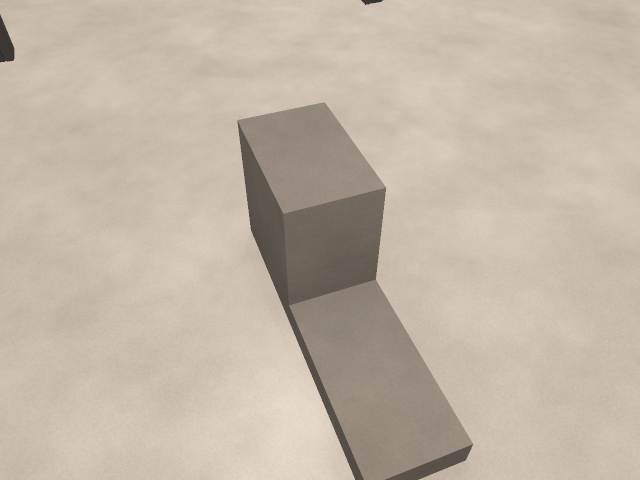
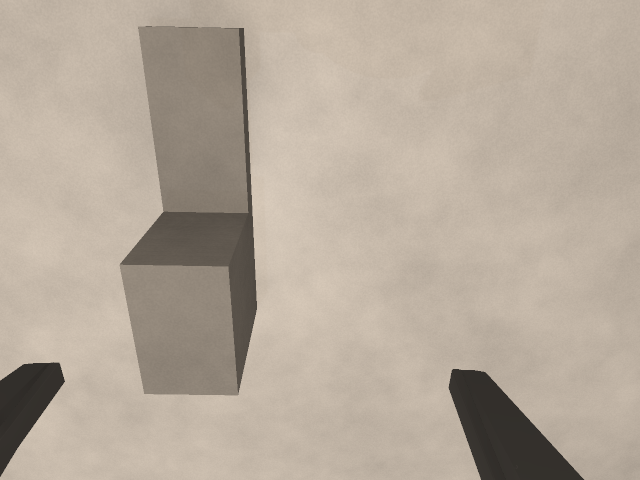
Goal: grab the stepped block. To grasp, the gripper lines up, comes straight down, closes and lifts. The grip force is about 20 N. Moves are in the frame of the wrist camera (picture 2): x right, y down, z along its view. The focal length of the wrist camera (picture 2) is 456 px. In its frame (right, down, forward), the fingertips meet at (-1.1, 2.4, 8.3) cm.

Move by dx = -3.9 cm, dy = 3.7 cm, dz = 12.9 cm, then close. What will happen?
The fingers miss it, and close on air.

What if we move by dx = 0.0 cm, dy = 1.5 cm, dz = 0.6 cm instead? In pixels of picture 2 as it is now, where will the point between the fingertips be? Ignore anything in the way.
(261, 442)
